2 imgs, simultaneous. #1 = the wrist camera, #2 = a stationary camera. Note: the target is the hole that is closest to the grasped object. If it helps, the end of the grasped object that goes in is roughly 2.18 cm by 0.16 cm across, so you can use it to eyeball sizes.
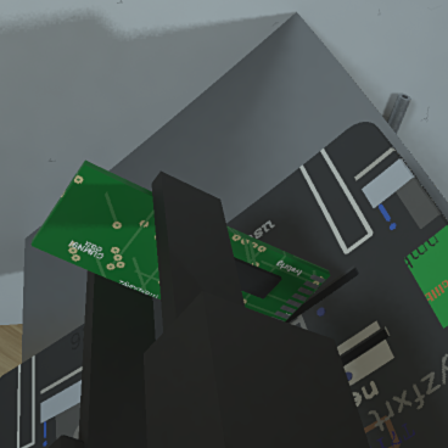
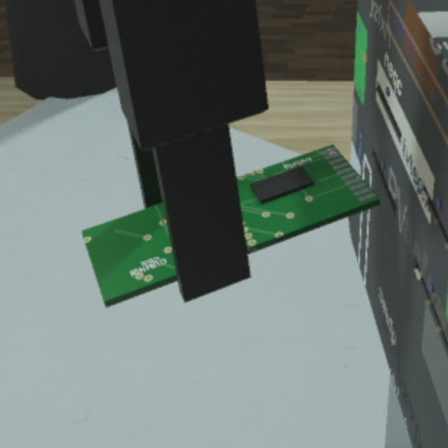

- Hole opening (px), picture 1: [315, 298]
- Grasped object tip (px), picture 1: [298, 306]
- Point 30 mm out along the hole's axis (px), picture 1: [240, 240]
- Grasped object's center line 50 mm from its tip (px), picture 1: [94, 221]
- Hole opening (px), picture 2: [383, 180]
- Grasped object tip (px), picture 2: [356, 172]
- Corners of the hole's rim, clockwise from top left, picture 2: [372, 147], [395, 208], [395, 216], [371, 155]
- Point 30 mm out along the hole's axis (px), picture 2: [248, 189]
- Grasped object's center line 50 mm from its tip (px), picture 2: [131, 253]
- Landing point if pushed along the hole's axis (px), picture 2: [386, 170]
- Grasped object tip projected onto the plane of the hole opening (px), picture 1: [313, 317]
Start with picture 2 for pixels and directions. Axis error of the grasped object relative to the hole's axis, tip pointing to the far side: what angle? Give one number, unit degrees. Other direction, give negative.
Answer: +9
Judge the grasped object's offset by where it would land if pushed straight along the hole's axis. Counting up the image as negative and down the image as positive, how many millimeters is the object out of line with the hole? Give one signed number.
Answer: -2 mm
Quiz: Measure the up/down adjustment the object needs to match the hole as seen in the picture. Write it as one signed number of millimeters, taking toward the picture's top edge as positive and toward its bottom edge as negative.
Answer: -2 mm
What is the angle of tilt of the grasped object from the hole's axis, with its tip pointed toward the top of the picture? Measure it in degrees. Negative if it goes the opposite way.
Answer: +15
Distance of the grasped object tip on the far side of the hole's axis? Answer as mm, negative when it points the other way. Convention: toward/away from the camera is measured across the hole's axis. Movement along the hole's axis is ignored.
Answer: -4
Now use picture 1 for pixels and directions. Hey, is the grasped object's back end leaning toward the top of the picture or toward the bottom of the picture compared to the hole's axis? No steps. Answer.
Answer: Down
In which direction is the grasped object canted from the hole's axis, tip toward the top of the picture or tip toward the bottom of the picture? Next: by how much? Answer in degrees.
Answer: Up, 12°
